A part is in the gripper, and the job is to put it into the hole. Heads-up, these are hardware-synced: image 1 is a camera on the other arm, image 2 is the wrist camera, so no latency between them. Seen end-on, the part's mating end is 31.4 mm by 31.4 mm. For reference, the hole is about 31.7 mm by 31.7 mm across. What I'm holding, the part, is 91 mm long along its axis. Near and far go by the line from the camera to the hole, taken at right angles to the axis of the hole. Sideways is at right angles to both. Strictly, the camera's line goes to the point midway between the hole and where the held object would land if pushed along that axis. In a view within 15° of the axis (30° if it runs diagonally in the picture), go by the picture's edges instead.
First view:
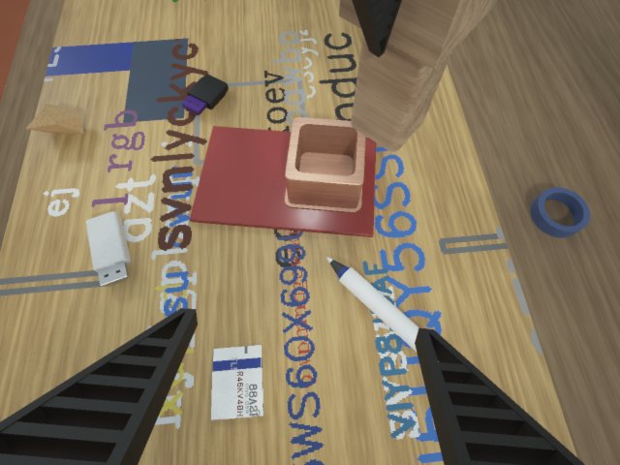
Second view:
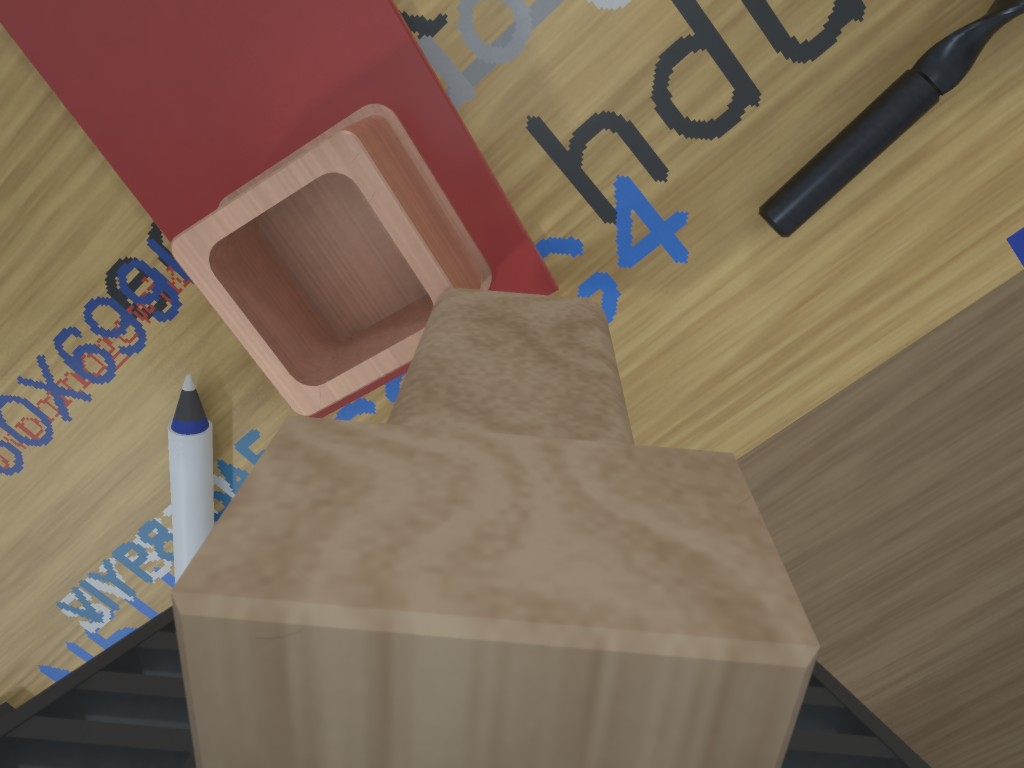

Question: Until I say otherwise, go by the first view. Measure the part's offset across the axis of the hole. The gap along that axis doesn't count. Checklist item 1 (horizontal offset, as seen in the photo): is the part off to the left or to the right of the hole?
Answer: Right
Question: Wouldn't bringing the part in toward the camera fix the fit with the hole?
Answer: Yes
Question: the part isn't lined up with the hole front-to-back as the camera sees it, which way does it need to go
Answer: forward, toward the camera
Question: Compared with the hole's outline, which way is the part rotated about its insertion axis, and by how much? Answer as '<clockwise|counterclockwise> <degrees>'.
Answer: clockwise 35
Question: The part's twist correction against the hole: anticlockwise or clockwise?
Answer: The twist correction is anticlockwise.
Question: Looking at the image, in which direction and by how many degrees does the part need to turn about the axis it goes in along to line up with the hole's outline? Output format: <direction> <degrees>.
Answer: counterclockwise 35
